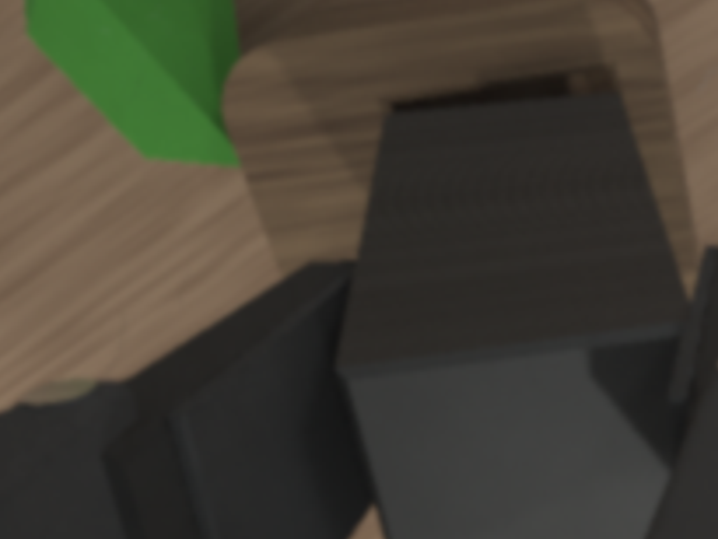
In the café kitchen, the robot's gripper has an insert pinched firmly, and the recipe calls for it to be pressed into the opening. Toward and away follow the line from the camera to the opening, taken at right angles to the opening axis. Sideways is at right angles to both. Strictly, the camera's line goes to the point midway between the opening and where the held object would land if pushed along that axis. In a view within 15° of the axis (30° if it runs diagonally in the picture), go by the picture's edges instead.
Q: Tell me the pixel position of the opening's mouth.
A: [525, 193]
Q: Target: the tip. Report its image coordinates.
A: [521, 206]
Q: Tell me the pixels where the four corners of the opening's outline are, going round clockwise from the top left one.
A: [387, 104], [609, 69], [651, 274], [447, 307]
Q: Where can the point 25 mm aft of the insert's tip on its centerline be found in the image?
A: [528, 288]
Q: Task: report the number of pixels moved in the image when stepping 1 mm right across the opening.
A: 7.2
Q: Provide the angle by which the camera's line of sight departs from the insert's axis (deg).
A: 23.4
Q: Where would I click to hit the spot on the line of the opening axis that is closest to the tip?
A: [521, 205]
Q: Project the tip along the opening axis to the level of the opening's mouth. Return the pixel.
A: [525, 193]
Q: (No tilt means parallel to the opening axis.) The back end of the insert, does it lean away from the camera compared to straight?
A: Yes
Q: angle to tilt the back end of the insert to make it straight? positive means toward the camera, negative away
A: +2.3°
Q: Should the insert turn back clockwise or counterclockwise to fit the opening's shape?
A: counterclockwise
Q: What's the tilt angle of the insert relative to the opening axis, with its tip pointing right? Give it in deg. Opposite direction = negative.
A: -8.8
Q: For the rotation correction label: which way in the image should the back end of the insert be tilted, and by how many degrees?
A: Left, 8.8°
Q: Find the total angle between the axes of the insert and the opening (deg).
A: 9.1
